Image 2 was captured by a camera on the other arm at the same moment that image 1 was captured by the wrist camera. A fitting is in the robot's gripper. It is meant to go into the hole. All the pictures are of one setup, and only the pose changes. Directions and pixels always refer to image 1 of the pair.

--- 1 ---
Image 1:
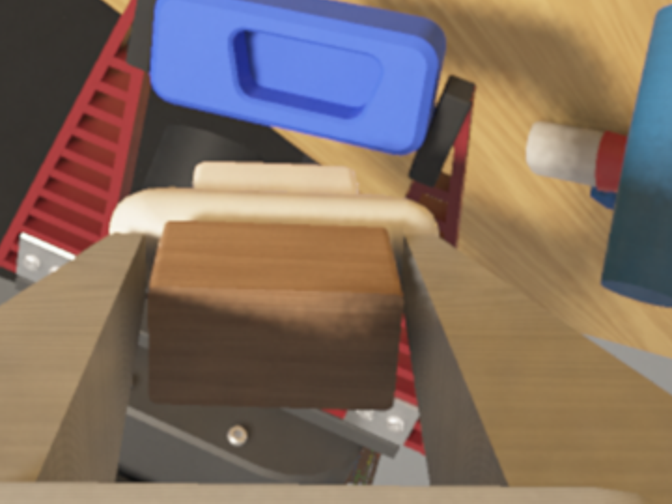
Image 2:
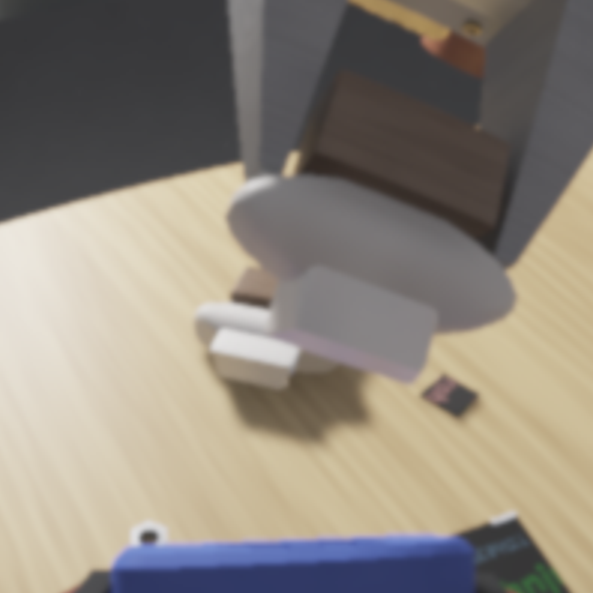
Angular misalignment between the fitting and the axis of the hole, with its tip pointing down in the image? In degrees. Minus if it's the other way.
-1.1
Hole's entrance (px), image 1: [301, 77]
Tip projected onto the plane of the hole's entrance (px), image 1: [318, 127]

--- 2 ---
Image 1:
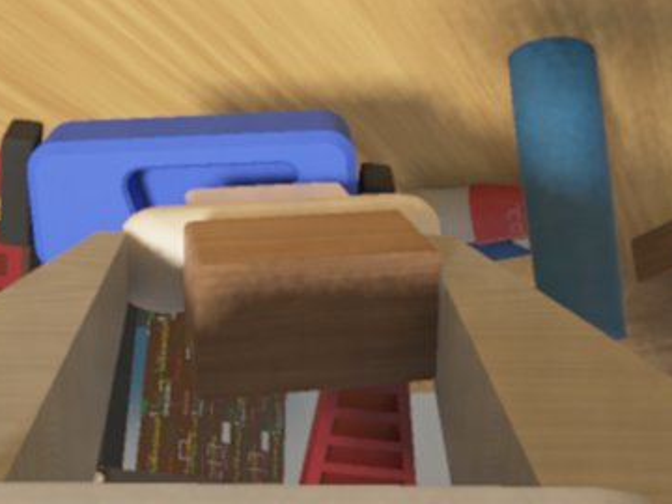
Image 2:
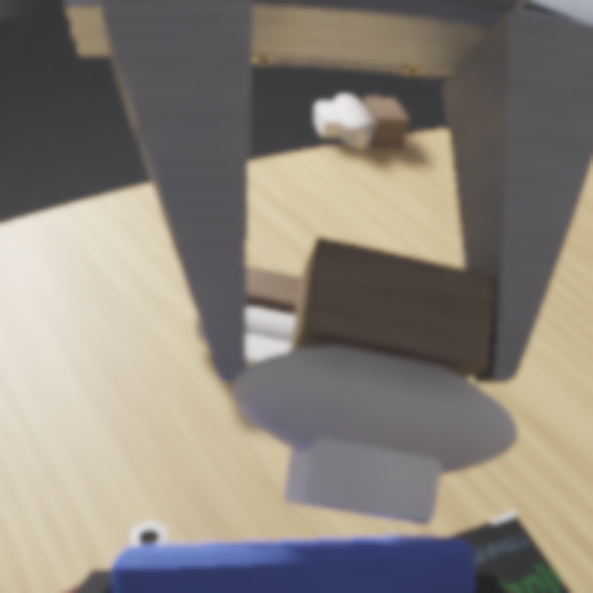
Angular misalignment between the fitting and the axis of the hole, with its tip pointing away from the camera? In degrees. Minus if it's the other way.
+4.6
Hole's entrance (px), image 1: [213, 206]
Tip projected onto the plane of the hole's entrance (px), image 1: [264, 204]

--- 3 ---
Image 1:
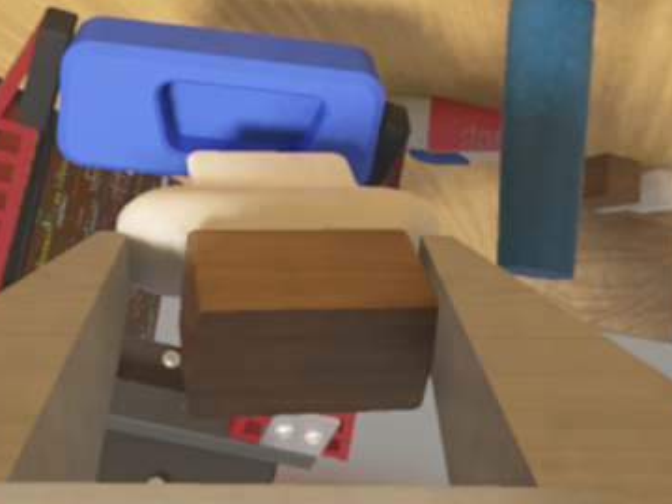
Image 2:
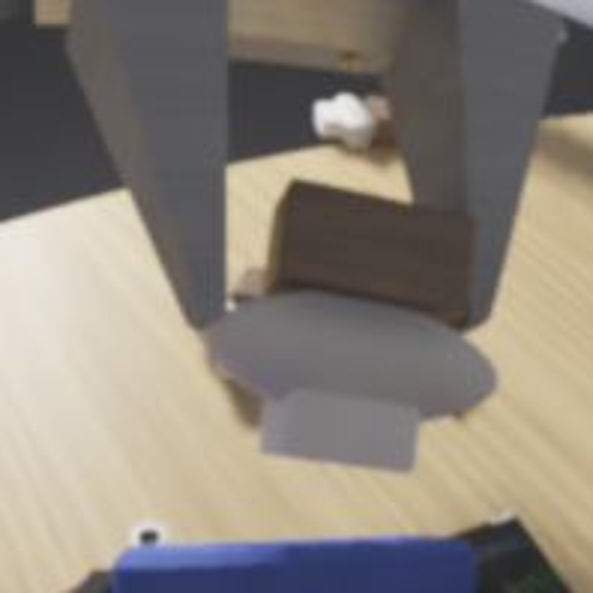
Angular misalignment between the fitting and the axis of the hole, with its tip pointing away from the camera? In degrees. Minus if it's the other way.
-3.7
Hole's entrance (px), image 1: [239, 126]
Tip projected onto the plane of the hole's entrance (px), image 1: [263, 143]

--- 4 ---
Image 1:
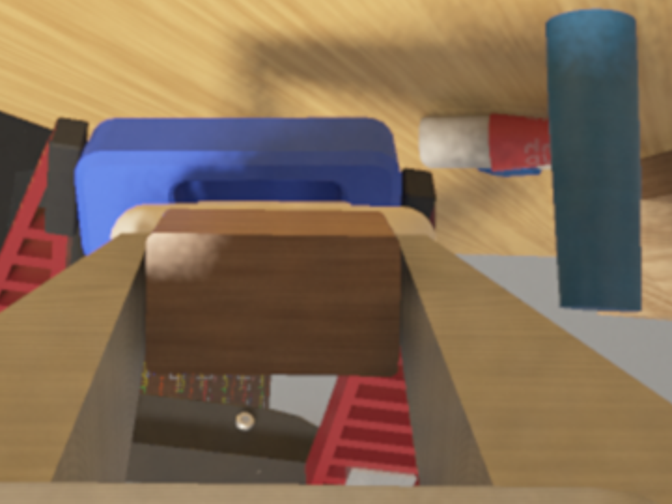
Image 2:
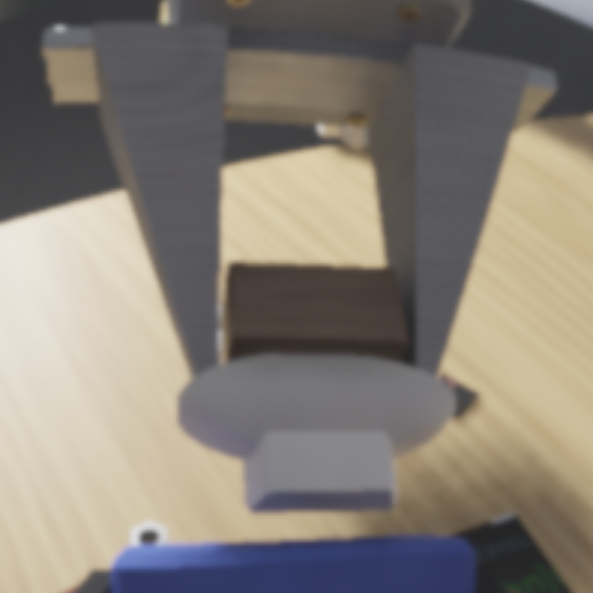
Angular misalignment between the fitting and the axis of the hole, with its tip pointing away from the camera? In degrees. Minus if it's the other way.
+21.3
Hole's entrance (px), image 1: [258, 217]
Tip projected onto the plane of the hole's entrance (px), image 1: [275, 210]

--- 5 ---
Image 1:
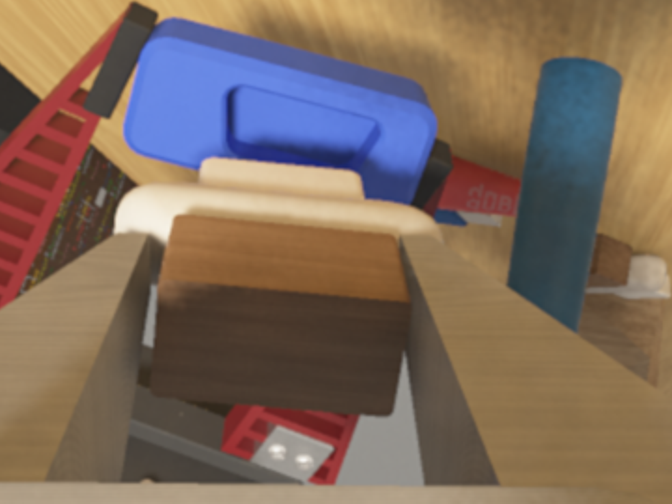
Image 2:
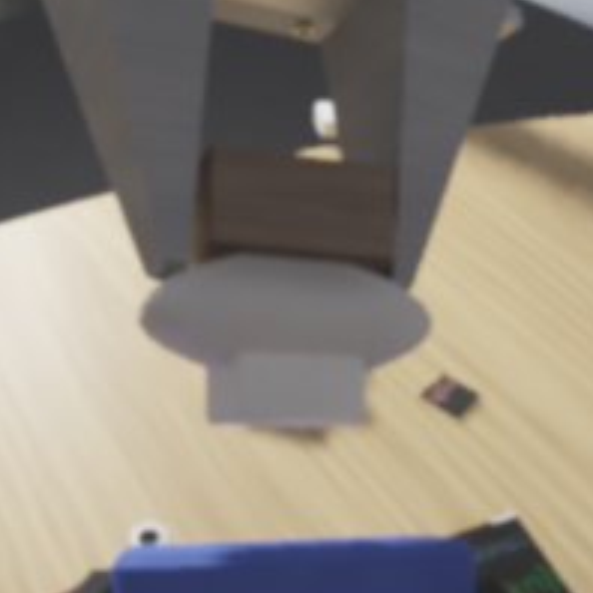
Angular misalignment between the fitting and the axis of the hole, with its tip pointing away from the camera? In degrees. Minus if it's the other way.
-0.4
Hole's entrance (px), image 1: [297, 138]
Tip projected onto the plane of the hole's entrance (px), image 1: [279, 143]

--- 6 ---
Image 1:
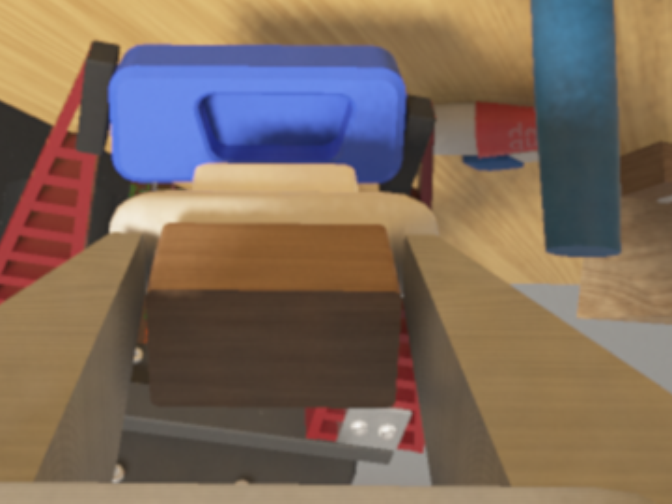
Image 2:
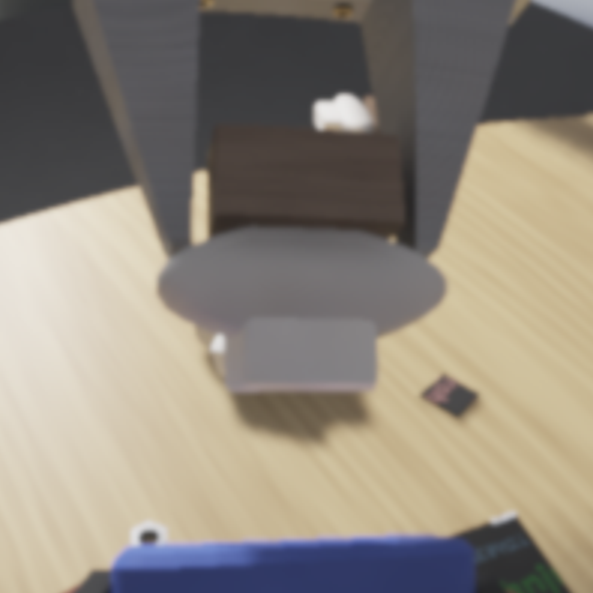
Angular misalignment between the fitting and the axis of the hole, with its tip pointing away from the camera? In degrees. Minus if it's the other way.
0.0
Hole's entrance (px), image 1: [275, 129]
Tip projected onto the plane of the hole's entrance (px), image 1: [275, 129]
